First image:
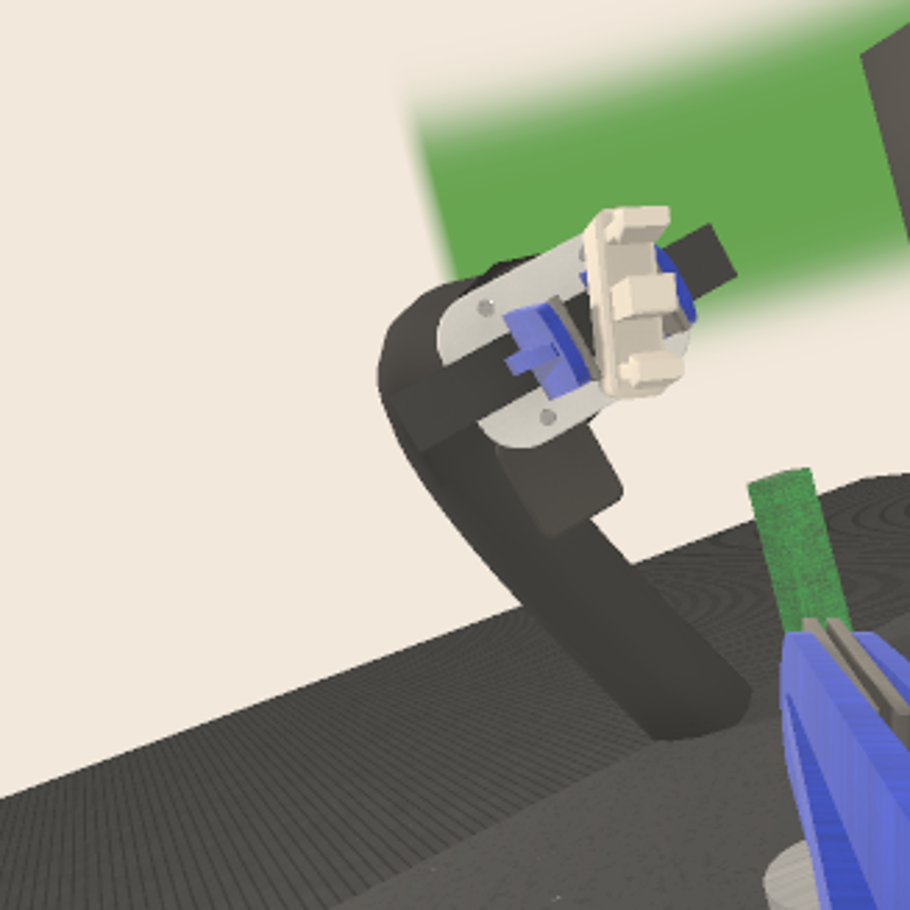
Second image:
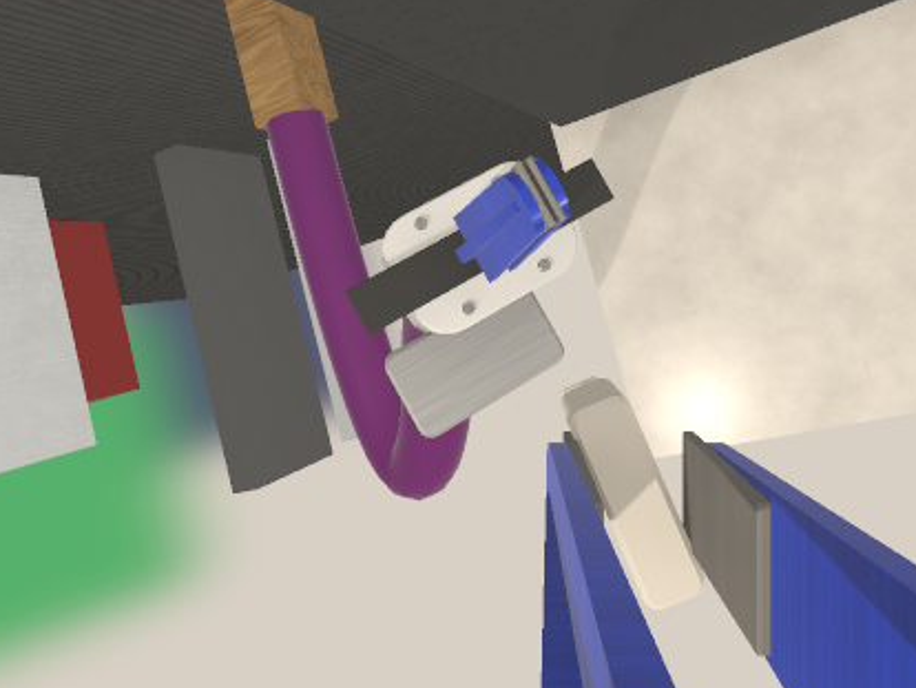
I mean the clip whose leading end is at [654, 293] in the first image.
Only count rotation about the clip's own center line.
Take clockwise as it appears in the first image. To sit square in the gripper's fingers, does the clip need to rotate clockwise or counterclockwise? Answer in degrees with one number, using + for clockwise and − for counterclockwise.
-23
